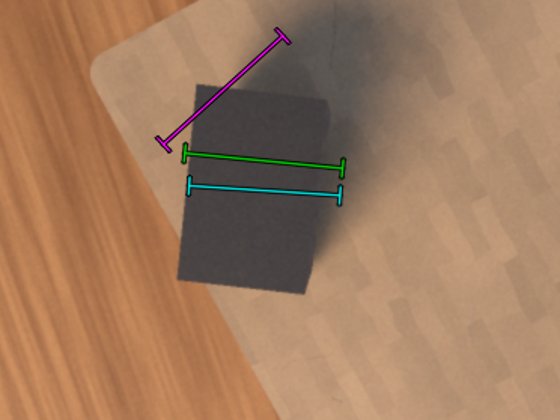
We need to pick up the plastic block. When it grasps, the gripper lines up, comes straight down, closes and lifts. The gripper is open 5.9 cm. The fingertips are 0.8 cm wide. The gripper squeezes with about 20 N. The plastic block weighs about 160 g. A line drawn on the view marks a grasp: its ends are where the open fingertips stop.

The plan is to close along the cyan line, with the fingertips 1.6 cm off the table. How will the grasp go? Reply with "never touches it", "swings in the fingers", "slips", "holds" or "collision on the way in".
holds
